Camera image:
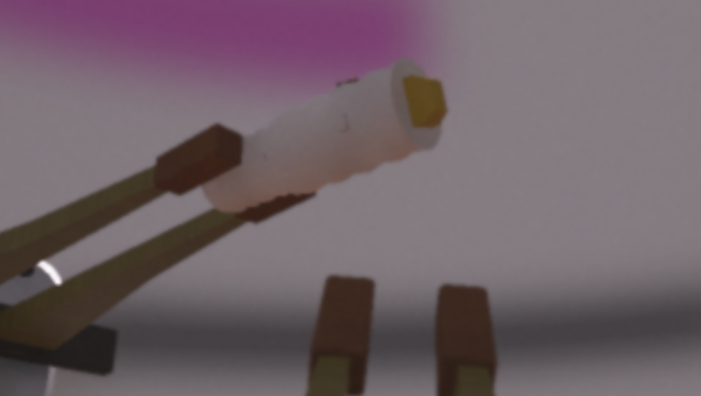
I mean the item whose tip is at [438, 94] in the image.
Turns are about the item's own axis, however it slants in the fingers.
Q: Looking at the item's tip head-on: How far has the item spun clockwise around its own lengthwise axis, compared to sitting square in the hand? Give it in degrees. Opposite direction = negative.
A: -20
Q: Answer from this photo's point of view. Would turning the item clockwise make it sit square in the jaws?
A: yes
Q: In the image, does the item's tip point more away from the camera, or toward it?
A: toward
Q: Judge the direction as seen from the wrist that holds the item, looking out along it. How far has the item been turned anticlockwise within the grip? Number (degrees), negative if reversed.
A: -20
